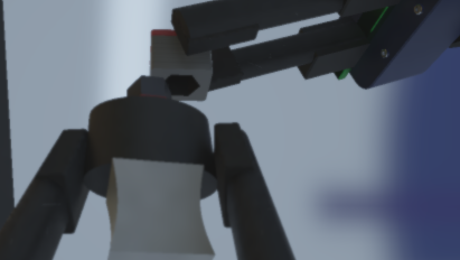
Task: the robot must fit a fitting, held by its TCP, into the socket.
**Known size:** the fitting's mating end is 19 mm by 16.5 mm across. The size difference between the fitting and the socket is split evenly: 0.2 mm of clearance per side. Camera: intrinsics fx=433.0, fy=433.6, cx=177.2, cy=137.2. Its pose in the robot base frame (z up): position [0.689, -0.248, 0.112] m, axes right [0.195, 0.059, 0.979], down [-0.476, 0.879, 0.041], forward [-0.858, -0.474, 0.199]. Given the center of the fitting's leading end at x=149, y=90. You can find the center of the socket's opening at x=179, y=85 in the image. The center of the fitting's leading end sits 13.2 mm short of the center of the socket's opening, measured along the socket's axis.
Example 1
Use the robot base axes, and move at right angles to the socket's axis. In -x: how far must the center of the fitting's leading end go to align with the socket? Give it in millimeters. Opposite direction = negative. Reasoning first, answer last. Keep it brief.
Move right ≈ 13.7 mm, along [0.18, 0.03, 0.98]
Move away from the camera ≈ 15.7 mm, along [-0.98, 0.01, 0.18]
x: 13.7 × 0.18 + 15.7 × -0.98 = -12.9 mm
So: 12.9

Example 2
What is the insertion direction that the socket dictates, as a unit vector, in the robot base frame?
[0.00, -1.00, 0.03]

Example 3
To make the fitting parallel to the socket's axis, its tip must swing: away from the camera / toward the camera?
toward

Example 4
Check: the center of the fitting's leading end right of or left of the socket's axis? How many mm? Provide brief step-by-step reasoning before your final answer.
Tip at x=149, y=90, socket at x=179, y=85
Gap along the axis ≈ 13.2 mm
Pushed straight in, it lands at x=149, y=65
Its miss has a component of 30.2 px left
Scale that way ≈ 2.2 px/mm
Offset = 30.2 / 2.2 = 13.7 mm
So: left, 13.7 mm

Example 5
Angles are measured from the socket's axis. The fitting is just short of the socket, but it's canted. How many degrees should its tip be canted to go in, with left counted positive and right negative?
-2°

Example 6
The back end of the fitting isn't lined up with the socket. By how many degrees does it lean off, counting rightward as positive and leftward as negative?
+2°

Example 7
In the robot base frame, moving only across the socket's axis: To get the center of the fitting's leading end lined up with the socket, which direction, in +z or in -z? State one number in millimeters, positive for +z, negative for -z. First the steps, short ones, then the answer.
Move right ≈ 13.7 mm, along [0.18, 0.03, 0.98]
Move away from the camera ≈ 15.7 mm, along [-0.98, 0.01, 0.18]
z: 13.7 × 0.98 + 15.7 × 0.18 = 16.3 mm
So: 16.3

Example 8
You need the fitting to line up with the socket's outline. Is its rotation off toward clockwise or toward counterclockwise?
It's off toward clockwise.

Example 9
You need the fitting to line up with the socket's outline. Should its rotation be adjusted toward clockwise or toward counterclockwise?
It should be adjusted toward counterclockwise.

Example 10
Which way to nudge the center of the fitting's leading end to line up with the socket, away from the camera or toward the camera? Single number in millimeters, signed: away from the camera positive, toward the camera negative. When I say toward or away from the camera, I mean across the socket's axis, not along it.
15.7

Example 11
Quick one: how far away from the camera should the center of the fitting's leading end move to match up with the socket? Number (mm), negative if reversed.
15.7

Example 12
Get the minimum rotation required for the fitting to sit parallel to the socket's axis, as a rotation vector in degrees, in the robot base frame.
[0, 0, 13]

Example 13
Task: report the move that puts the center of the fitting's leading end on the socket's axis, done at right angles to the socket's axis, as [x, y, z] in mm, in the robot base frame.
[-13.0, 0.5, 16.3]
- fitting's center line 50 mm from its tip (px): x=152, y=188
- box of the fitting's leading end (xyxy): [128, 75, 169, 104]
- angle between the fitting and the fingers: 26°
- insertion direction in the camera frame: [-0.03, -0.88, 0.48]
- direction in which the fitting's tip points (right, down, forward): [-0.07, -0.75, 0.66]
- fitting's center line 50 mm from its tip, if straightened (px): x=148, y=202
